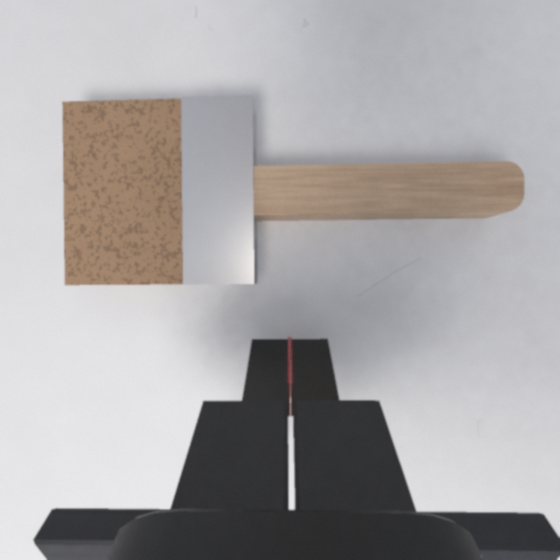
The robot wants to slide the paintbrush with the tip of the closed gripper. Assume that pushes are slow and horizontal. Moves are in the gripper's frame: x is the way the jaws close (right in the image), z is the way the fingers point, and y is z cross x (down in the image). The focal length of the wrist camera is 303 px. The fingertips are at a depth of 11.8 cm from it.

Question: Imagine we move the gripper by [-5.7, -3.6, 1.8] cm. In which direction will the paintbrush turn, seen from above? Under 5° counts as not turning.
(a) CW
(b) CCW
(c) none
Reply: a

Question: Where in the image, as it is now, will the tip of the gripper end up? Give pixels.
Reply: [142, 251]

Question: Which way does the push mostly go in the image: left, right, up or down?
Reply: left

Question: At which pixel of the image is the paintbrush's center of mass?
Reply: [232, 195]
